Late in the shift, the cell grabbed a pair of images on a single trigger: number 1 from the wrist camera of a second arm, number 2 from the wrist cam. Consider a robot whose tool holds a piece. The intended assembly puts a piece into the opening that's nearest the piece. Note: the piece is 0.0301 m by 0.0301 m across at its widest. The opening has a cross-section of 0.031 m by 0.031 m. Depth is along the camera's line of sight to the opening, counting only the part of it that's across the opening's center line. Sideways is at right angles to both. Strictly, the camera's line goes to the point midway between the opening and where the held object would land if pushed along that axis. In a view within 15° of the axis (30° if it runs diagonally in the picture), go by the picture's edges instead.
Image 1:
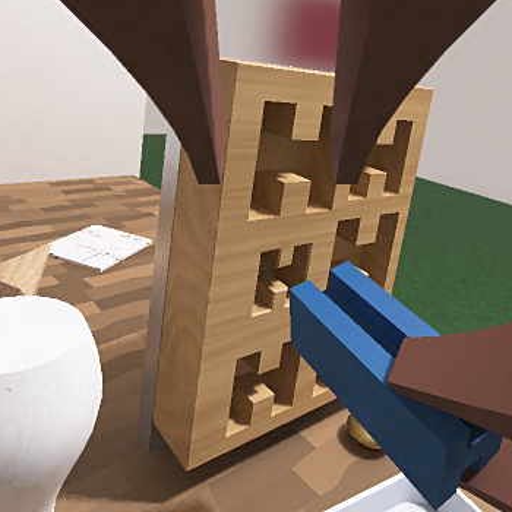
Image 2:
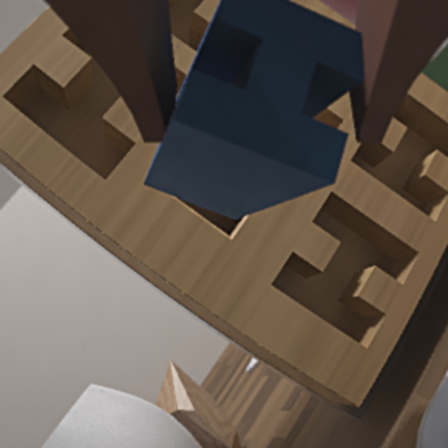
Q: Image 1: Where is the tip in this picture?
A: (319, 302)

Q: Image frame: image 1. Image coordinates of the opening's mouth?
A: (283, 278)

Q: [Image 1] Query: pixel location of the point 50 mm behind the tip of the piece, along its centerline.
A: (407, 387)

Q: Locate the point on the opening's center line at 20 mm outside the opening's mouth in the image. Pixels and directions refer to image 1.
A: (311, 297)

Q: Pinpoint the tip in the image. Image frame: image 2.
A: (206, 157)

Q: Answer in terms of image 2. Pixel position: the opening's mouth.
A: (220, 178)

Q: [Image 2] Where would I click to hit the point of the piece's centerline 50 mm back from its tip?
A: (244, 115)

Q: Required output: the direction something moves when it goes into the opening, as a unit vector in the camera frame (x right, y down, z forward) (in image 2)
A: [-0.22, 0.39, 0.90]

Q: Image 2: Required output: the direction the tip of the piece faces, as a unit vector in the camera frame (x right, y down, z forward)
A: [-0.27, 0.26, 0.93]

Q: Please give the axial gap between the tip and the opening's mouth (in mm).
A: 32.5 mm

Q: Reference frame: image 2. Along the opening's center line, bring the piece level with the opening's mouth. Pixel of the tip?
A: (195, 185)

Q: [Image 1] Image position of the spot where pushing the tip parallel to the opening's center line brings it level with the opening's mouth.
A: (272, 270)

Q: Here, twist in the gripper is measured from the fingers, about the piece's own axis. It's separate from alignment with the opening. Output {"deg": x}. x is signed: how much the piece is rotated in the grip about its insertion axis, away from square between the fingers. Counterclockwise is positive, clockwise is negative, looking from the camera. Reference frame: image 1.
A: {"deg": -18}

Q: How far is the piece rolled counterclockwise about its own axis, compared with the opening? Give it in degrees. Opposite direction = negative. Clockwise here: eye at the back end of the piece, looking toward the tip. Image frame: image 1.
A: 17

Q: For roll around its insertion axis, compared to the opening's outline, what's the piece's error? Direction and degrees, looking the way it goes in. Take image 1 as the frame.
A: Counterclockwise 17°

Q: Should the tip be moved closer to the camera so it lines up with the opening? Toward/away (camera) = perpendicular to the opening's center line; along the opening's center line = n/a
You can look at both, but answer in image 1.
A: no

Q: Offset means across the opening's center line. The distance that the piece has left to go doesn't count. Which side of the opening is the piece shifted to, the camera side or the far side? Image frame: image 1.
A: The camera side, 9.6 mm.

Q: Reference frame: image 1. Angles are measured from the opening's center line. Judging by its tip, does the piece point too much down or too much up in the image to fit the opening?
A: up

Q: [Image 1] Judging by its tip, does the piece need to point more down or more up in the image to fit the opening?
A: down

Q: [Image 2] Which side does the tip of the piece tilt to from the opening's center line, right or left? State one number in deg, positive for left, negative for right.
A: 6

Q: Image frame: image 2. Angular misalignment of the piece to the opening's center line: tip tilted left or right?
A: left
